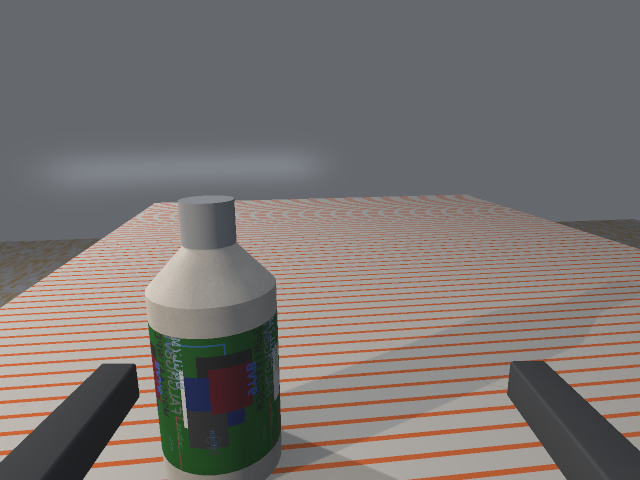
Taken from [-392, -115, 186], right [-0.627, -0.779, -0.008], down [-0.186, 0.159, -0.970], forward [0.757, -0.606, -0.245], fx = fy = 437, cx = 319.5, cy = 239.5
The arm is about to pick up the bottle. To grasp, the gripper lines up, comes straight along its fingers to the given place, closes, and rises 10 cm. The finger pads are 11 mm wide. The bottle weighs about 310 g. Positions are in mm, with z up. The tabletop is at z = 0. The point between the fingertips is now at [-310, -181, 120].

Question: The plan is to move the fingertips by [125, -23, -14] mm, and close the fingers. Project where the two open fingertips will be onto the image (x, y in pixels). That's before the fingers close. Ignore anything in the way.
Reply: [112, 287] and [303, 286]

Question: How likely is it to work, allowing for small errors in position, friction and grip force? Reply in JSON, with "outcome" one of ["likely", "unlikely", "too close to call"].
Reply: {"outcome": "likely"}

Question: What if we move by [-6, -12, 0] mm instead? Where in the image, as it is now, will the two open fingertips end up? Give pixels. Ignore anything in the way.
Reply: [190, 374] and [553, 373]

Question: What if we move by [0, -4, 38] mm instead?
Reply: [136, 244] and [530, 241]
